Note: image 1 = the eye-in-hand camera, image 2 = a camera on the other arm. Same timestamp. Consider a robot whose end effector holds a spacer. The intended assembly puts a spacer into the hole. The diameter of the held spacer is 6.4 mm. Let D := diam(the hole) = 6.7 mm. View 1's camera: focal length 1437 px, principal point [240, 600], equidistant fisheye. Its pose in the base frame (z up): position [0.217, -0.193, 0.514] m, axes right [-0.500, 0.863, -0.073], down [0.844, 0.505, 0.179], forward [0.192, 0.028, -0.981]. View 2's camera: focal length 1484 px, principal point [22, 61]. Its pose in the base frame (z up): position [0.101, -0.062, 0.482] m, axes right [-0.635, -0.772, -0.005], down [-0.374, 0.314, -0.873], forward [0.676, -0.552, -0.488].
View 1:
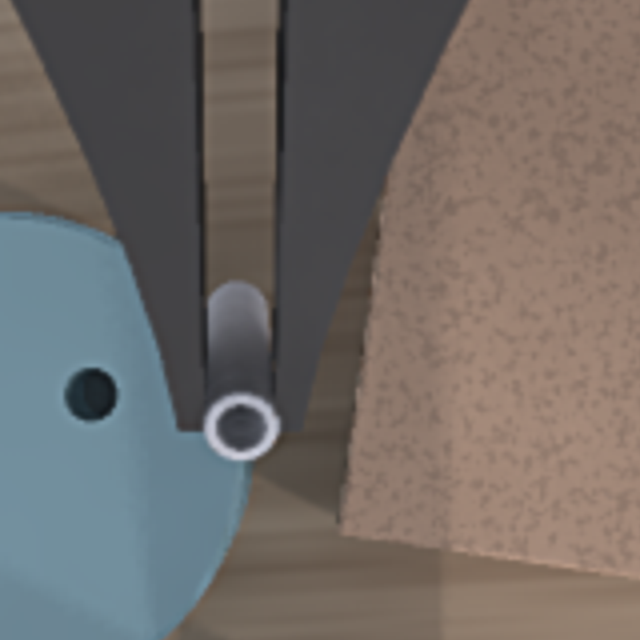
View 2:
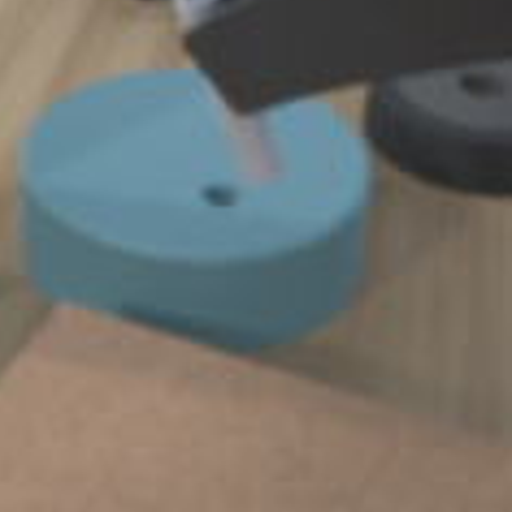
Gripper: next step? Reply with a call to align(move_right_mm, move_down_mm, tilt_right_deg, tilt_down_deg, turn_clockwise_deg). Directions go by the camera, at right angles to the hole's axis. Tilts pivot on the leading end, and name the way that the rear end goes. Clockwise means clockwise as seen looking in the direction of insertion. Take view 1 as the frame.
align(-19.2, 9.8, -5, -21, 0)
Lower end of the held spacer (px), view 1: [237, 310]
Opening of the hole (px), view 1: [90, 394]
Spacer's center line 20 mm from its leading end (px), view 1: [239, 380]
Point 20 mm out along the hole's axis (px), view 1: [58, 401]
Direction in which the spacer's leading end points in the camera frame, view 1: [-0.01, -0.51, 0.86]
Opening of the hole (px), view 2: [221, 195]
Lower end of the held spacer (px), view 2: [262, 171]
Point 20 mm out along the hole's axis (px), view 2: [228, 92]
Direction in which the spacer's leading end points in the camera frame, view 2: [0.36, 0.83, 0.42]
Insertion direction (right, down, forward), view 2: [0.01, 0.87, 0.49]
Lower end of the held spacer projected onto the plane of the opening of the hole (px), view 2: [253, 273]
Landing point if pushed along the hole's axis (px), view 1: [248, 313]
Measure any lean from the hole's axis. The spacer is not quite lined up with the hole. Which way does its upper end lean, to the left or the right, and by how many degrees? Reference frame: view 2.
To the left, 21°
